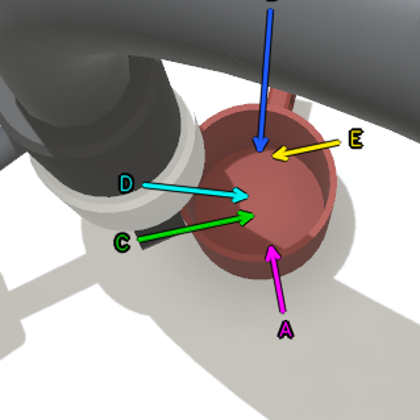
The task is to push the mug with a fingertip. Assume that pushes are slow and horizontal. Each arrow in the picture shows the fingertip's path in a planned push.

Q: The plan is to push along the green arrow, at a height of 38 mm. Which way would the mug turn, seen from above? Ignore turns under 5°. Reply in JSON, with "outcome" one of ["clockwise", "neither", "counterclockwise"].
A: {"outcome": "counterclockwise"}

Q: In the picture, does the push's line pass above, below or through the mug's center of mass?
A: Below it

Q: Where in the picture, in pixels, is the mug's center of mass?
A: [260, 189]

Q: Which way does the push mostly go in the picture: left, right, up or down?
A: right
